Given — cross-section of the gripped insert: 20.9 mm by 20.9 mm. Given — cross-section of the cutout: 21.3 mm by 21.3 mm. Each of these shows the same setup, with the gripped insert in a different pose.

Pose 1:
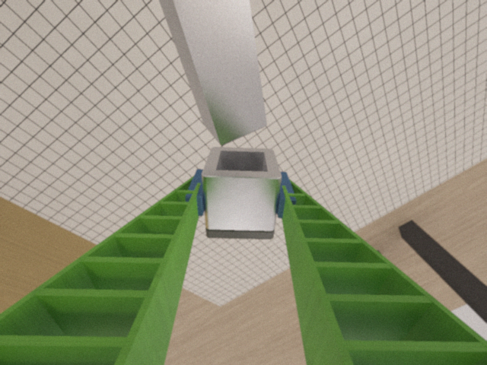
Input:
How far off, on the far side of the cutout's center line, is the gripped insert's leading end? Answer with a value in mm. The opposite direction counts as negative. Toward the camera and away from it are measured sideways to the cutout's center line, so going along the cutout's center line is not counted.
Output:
+3
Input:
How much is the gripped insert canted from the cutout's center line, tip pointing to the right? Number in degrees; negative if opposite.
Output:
+13
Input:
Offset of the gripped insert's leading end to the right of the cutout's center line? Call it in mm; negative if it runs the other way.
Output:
-4
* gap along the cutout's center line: 14 mm

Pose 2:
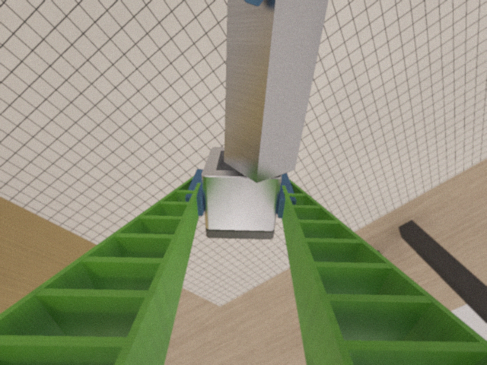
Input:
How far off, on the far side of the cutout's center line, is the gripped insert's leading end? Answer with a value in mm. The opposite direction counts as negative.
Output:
-8
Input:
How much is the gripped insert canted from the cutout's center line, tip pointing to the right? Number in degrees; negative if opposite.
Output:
-2
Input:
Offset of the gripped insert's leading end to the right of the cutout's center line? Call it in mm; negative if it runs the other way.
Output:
+7
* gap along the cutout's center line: 1 mm

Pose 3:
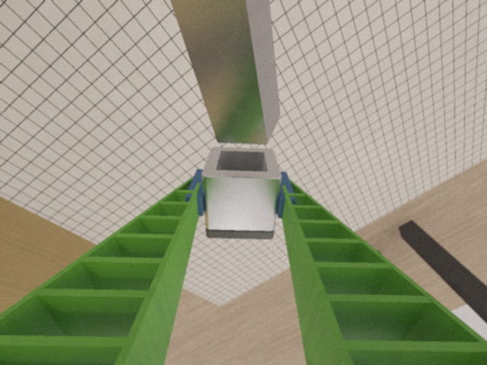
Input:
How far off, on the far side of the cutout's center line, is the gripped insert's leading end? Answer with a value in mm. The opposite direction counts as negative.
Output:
-1
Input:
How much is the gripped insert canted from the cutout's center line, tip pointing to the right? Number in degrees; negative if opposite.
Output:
+13
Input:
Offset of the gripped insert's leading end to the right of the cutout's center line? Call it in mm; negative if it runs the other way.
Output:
+3
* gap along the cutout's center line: 14 mm

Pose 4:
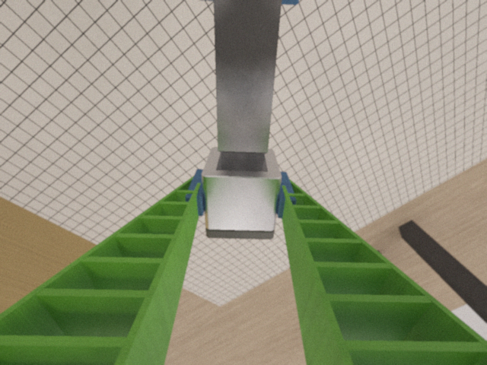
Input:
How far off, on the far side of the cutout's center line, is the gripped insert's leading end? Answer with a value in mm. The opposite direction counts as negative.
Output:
+5
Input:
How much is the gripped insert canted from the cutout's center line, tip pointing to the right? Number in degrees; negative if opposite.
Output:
0
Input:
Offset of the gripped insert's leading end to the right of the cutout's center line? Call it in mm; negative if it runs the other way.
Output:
0
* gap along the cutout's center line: 5 mm

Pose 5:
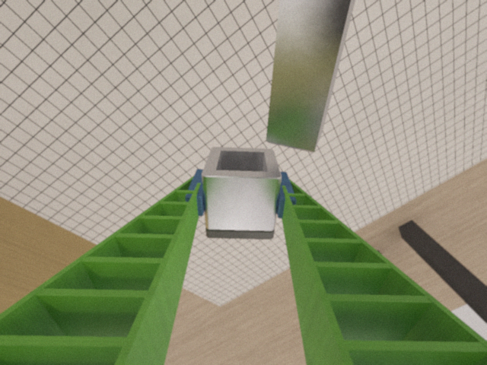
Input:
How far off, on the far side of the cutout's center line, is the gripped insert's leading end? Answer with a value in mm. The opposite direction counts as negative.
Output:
+9
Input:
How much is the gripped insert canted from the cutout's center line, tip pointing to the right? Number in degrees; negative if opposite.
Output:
-1
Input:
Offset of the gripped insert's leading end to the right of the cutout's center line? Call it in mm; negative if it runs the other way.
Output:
+23
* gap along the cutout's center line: 8 mm

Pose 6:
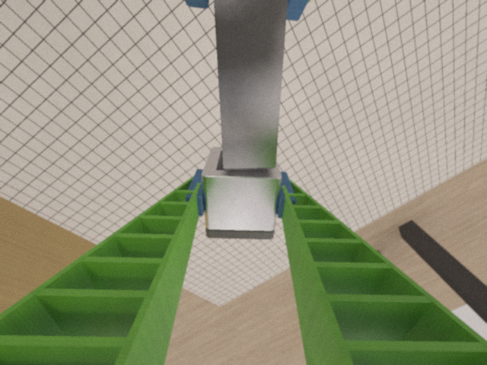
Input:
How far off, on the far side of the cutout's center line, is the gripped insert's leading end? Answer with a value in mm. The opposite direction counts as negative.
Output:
-2
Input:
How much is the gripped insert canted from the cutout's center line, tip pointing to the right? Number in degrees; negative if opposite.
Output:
+2
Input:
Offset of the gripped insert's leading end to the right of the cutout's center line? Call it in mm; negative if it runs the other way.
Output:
+3
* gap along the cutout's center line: 1 mm

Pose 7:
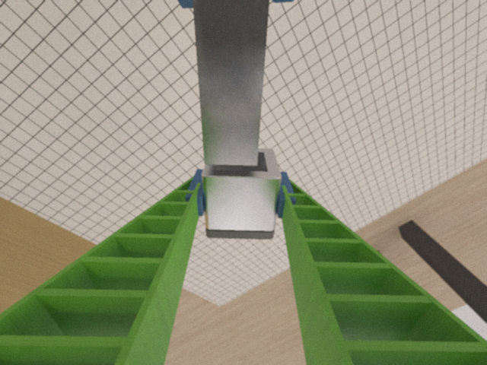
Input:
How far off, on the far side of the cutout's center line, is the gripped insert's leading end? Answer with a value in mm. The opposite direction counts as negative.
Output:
-1
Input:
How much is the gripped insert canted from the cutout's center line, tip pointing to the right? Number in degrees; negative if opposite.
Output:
0
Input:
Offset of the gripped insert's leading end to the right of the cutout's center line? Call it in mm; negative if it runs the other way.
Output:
-5
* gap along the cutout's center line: 3 mm

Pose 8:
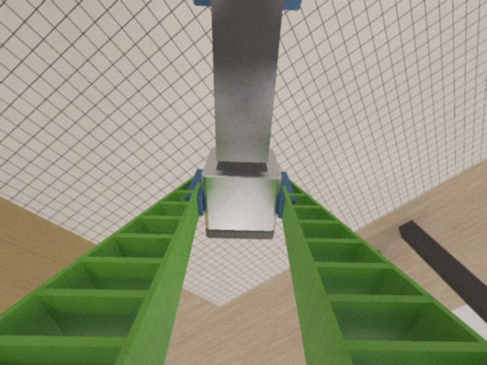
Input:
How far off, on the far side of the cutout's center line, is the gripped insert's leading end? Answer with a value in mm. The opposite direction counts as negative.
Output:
0
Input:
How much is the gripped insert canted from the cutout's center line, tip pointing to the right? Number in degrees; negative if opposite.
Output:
0
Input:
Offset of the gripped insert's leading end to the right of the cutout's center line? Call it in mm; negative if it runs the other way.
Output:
0
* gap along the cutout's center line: 3 mm
